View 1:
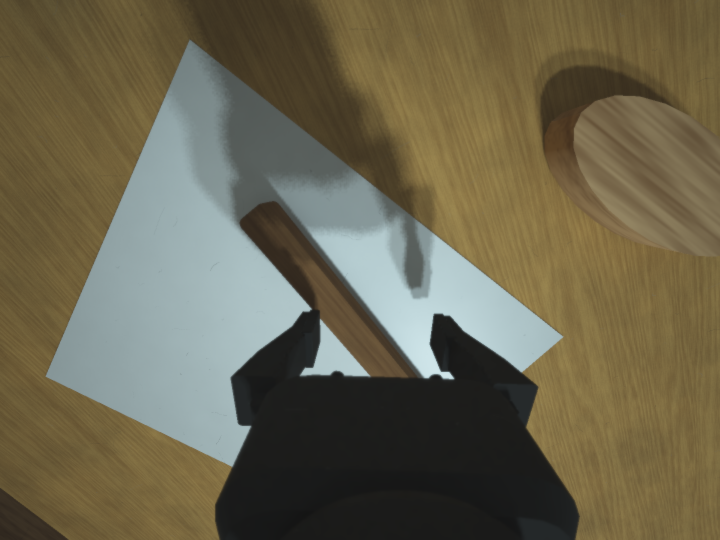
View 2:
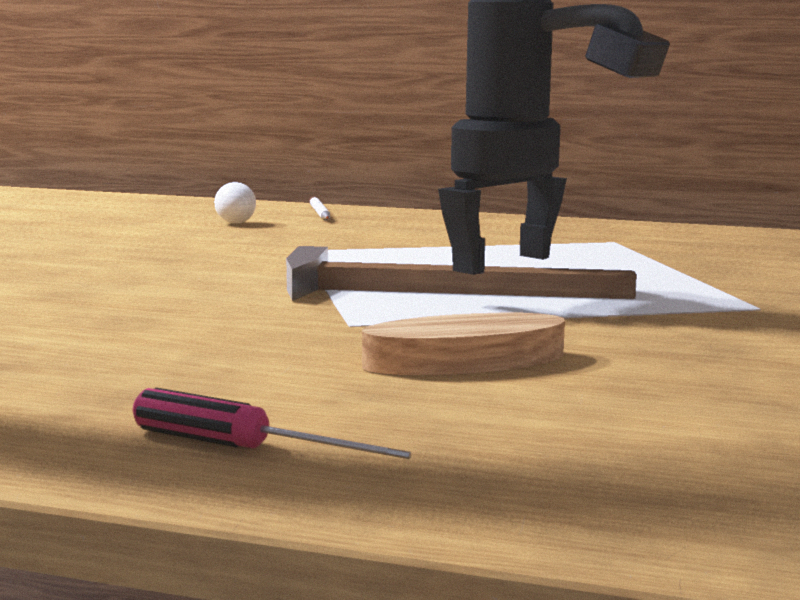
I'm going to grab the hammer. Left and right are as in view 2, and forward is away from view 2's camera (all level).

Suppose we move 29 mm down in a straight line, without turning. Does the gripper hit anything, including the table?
Yes
